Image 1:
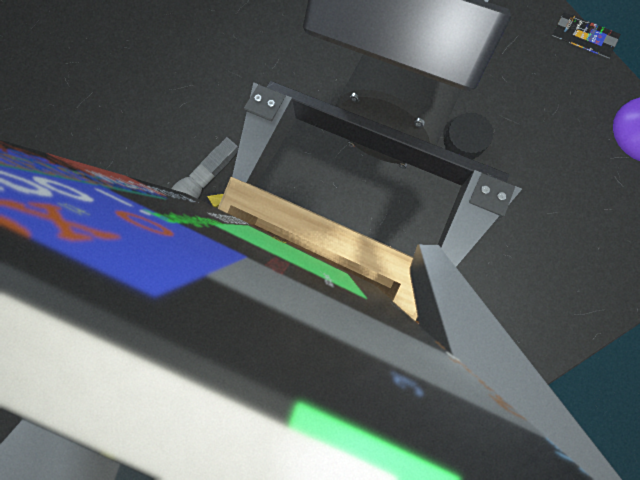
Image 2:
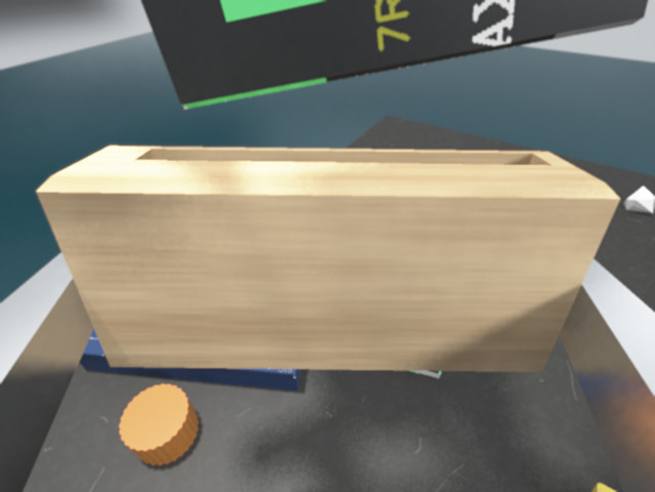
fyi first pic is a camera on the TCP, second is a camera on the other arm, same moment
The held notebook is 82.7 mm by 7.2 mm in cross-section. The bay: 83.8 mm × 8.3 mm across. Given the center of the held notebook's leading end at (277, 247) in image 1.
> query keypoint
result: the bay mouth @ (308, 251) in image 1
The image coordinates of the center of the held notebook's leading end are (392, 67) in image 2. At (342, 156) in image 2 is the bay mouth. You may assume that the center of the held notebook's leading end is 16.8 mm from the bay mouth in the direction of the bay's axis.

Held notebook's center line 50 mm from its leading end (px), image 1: (259, 257)
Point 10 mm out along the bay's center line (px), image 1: (303, 252)
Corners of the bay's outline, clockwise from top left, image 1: (230, 204), (401, 283), (392, 301), (223, 221)
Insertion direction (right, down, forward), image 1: [0.17, 0.00, 0.99]
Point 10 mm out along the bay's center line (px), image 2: (343, 106)
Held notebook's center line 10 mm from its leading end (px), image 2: (387, 5)
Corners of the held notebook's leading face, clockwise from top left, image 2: (186, 108), (195, 102), (615, 22), (635, 23)
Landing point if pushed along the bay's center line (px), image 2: (384, 154)
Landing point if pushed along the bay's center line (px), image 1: (288, 246)

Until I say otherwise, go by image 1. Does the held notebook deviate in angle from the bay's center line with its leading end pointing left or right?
Left

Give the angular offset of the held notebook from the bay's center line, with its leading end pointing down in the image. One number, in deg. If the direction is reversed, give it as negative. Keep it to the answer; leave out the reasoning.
-1

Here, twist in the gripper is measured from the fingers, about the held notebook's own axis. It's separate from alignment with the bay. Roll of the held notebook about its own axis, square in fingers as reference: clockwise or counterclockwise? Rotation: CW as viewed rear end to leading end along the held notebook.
Clockwise

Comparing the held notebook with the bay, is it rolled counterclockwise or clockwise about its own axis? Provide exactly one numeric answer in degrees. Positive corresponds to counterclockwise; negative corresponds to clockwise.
-2

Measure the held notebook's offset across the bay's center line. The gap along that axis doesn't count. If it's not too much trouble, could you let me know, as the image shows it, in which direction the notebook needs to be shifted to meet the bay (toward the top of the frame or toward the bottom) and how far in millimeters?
Toward the bottom of the frame, 2.0 mm

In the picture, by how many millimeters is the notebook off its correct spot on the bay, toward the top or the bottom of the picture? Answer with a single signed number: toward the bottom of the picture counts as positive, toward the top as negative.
-2.0 mm

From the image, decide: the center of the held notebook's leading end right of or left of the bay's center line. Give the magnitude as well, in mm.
Left, 9.0 mm

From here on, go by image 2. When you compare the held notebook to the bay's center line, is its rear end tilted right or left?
Left

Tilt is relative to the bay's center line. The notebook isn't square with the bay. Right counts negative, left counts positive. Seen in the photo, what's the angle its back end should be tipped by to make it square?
-10°

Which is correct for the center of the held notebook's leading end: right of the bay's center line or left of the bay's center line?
Right

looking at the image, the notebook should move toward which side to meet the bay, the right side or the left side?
the left side
